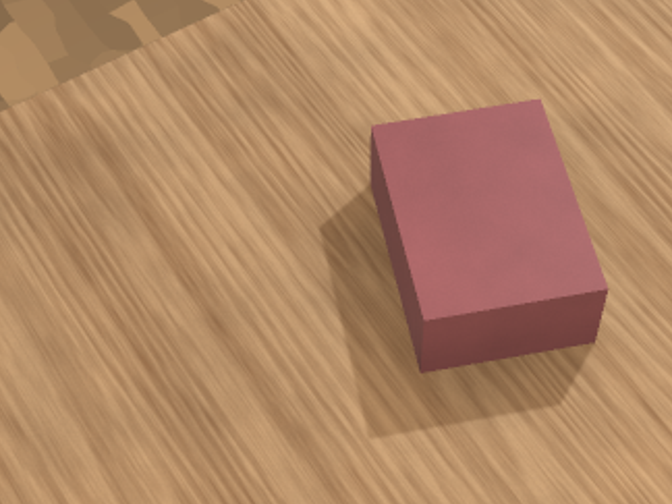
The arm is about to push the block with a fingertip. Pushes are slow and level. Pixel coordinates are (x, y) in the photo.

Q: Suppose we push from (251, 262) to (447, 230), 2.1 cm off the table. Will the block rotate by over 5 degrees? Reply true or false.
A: false
